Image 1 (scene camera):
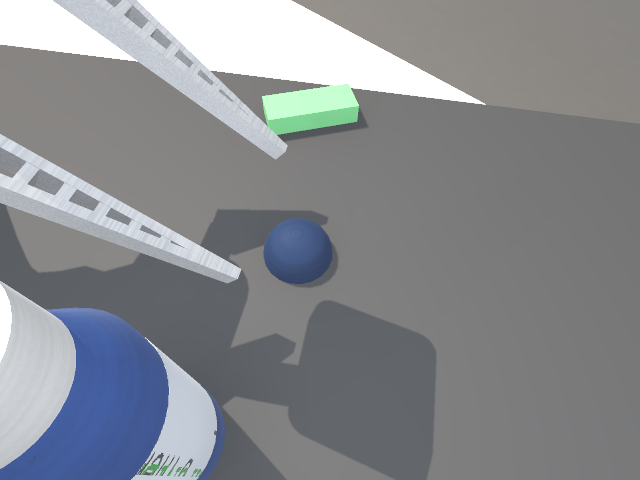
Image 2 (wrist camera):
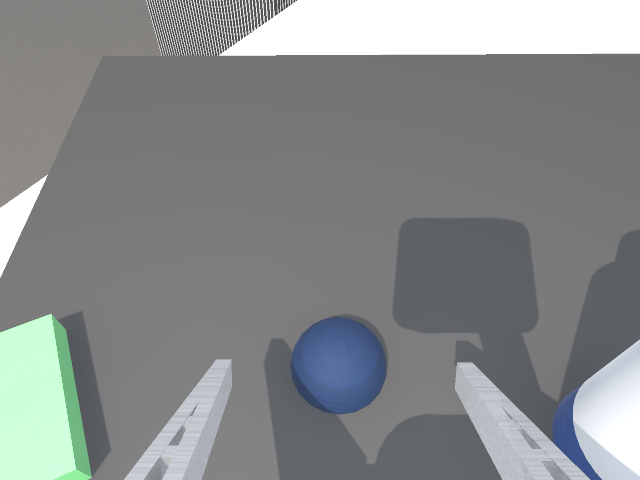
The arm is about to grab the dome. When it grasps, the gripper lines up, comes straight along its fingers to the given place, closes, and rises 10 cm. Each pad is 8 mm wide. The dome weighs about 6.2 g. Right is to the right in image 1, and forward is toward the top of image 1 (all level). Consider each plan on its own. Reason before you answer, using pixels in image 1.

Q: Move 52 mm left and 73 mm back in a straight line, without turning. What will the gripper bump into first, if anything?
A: Path of the gripper's tip: (260, 207) to (80, 385)
Height above the table: 32 mm to 32 mm
After 37 mm, a finger hits the bottle at (153, 358).
Answer: The bottle

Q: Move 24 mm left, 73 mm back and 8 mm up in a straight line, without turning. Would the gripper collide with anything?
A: Path of the gripper's tip: (260, 207) to (160, 382)
Height above the table: 32 mm to 40 mm
After 33 mm, a finger hits the bottle at (136, 346).
Answer: Yes.
